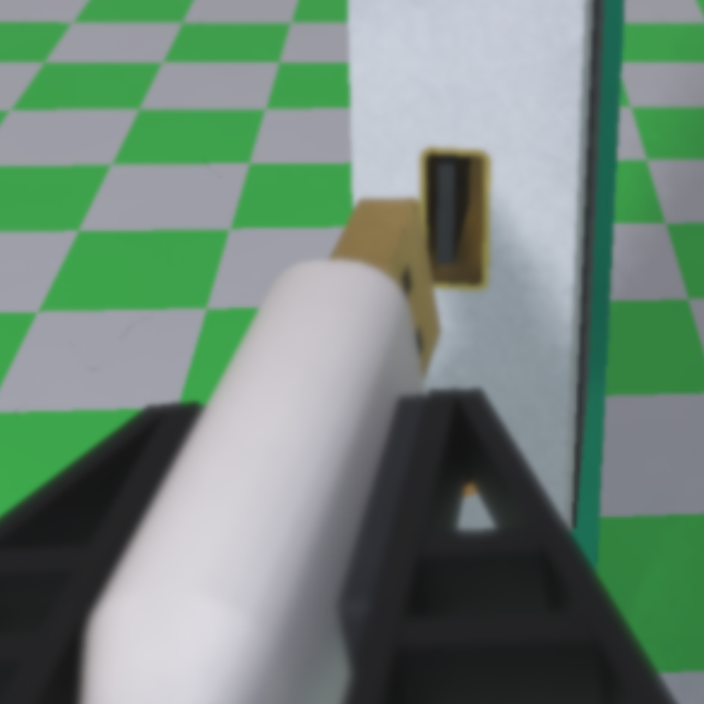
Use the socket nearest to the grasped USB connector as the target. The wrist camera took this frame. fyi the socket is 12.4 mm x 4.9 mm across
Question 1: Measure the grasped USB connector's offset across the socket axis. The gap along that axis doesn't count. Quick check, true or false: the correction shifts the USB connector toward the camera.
False

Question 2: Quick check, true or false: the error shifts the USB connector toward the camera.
True

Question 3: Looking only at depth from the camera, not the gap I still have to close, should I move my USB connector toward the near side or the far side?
Toward the far side.

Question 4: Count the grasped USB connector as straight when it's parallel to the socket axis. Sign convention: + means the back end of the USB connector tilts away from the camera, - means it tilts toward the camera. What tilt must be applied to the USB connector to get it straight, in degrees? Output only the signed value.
-6

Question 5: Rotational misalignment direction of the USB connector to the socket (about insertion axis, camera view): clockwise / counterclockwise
counterclockwise

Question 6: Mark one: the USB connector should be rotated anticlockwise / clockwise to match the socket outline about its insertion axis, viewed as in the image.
clockwise

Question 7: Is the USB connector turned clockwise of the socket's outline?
No.

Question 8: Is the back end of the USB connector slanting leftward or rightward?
It slants leftward.

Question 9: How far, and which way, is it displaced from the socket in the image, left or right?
3 mm left

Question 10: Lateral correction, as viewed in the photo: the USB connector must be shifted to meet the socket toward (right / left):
Right

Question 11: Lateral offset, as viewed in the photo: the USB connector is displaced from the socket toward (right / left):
Left
